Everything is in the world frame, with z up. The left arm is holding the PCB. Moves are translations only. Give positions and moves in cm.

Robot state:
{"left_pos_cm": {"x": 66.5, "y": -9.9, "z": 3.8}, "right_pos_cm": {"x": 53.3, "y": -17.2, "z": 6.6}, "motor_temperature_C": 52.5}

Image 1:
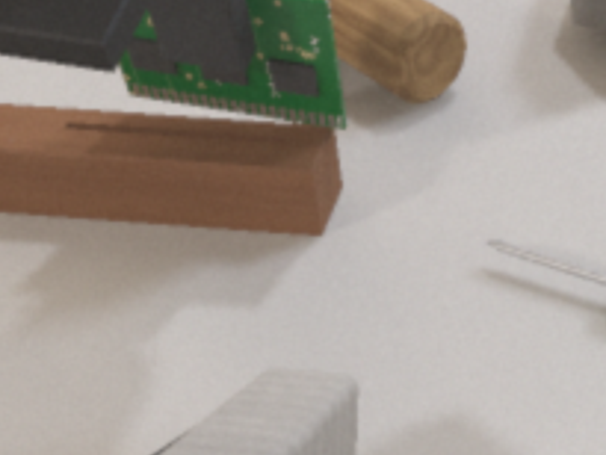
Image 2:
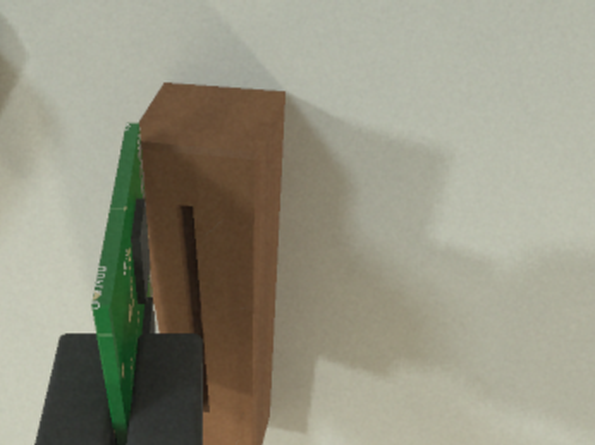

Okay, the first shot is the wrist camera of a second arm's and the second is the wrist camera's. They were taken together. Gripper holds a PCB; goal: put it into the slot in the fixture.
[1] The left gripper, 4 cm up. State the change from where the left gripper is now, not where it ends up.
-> {"x": 0.0, "y": 0.0, "z": 4.0}
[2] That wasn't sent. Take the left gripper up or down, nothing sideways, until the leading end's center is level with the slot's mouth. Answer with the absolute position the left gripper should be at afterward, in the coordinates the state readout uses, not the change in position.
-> {"x": 66.5, "y": -9.9, "z": 3.6}
